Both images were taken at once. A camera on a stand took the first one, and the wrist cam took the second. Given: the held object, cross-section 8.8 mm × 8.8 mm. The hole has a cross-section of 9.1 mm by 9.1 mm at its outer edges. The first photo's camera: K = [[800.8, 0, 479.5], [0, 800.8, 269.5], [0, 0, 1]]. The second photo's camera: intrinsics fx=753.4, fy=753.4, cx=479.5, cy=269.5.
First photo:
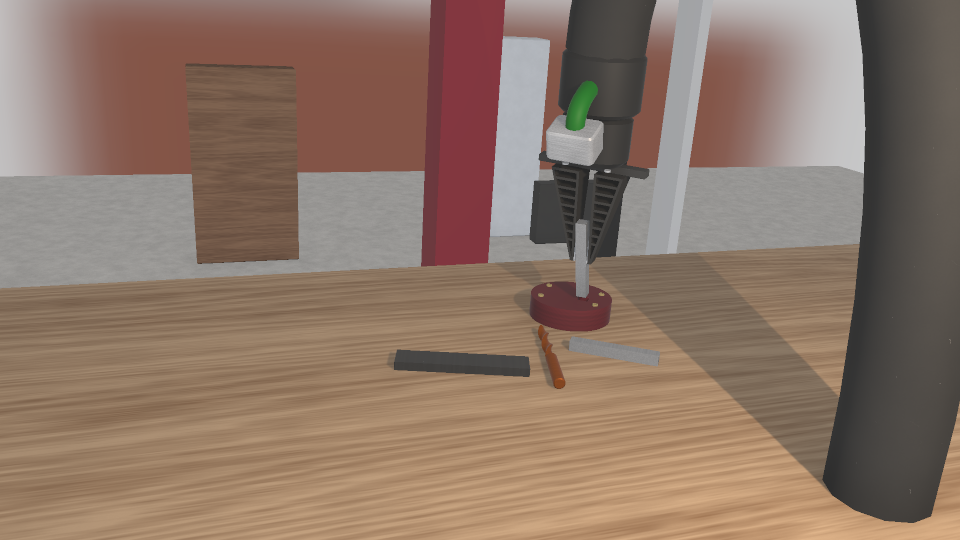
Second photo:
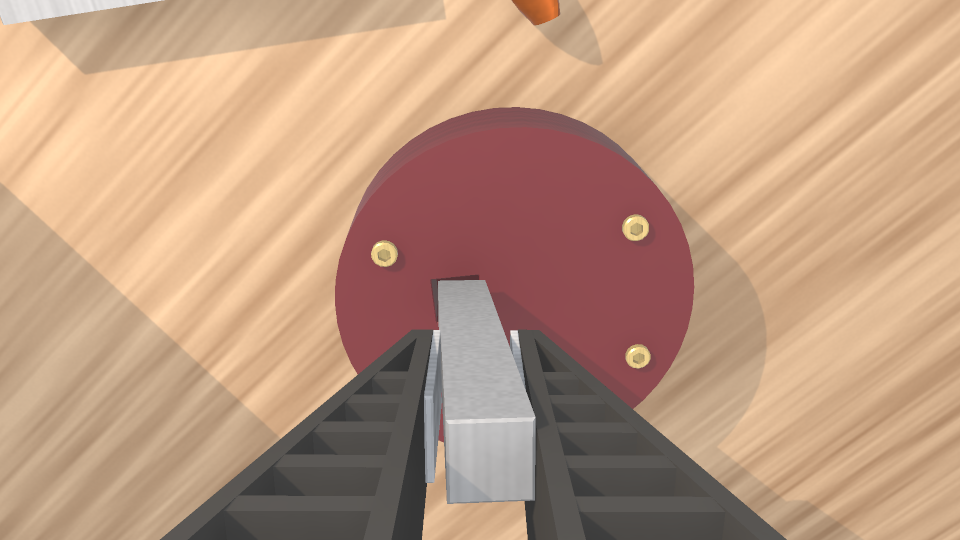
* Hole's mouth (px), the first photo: (583, 298)
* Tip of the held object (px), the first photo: (582, 294)
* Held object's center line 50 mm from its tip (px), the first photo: (582, 242)
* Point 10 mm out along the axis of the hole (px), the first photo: (584, 287)
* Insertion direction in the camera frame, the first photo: [-0.06, 0.94, 0.33]
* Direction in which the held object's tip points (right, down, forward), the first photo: [0.06, 0.87, 0.49]
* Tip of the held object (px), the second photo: (461, 302)
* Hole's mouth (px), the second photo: (457, 299)
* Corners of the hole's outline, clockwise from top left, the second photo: (431, 280), (478, 275), (483, 317), (436, 322)
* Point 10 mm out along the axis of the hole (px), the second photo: (457, 322)
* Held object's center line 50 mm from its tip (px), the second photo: (478, 395)
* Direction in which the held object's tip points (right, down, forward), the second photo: [-0.07, -0.18, 0.98]
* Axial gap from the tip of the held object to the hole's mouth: 4 mm
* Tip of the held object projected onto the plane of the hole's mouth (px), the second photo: (461, 294)
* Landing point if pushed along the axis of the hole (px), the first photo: (582, 298)
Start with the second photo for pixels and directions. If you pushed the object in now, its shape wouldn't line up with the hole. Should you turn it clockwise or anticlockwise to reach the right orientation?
Turn it anticlockwise.
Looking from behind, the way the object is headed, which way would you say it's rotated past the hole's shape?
Clockwise.
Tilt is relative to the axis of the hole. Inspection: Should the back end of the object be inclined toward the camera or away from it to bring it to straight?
The back end should be inclined 12° away from the camera.
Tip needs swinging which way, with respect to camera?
Toward the camera.
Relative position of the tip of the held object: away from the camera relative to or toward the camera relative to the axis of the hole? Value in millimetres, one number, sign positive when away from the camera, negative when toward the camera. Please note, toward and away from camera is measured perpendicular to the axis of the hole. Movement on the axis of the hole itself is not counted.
-1
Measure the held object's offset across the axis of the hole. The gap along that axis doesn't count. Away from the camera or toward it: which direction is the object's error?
Toward the camera.
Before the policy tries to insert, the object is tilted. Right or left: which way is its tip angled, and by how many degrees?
Left, 2 degrees
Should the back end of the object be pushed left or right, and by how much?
Left, 2°
